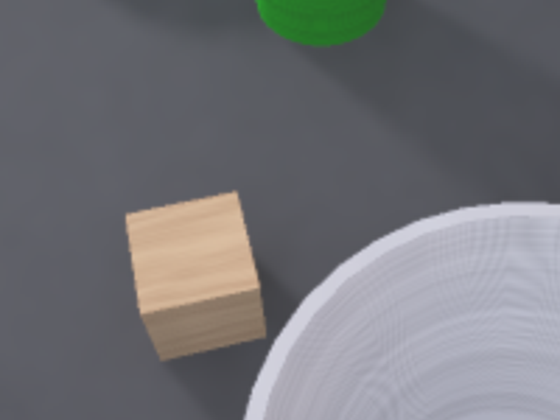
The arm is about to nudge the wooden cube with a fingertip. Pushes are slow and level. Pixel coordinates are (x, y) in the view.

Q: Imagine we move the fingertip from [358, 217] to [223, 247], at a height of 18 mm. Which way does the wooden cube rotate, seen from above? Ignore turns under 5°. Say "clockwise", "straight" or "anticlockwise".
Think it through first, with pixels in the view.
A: In the view, it goes mostly left.
The center of mass is at [198, 277]. Projected to the push's height, it's at [196, 270].
The push's line passes above the center of mass.
Pushing left, above the center of mass, turns it counterclockwise.
Answer: anticlockwise
